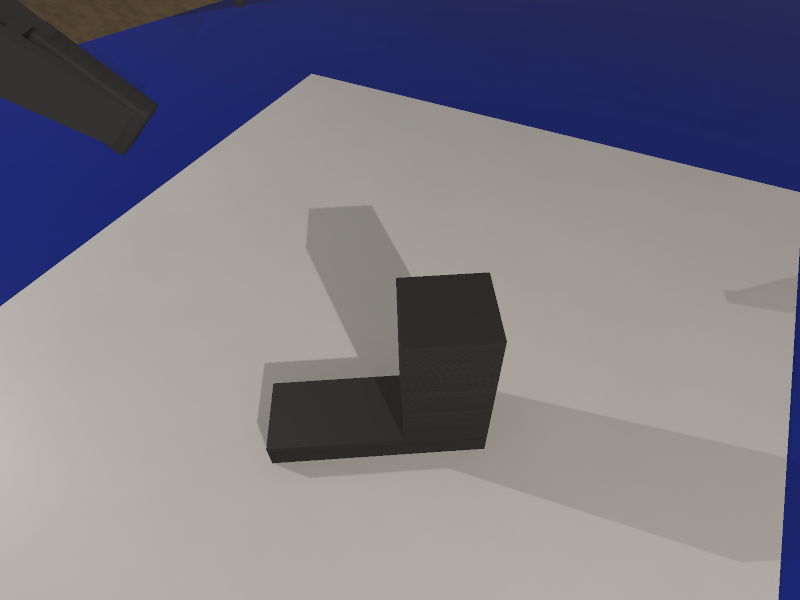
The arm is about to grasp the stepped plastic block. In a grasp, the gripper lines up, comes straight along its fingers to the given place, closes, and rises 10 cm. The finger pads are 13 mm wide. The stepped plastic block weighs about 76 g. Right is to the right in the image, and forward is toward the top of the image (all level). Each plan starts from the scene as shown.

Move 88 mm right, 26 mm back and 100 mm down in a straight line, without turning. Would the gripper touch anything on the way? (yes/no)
yes

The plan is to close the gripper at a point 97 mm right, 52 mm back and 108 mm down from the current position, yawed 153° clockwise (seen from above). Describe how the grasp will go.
A finger catches its edge, and pushes it aside.

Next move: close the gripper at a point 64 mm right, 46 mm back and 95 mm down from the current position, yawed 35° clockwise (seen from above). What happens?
It slips out as the fingers close.
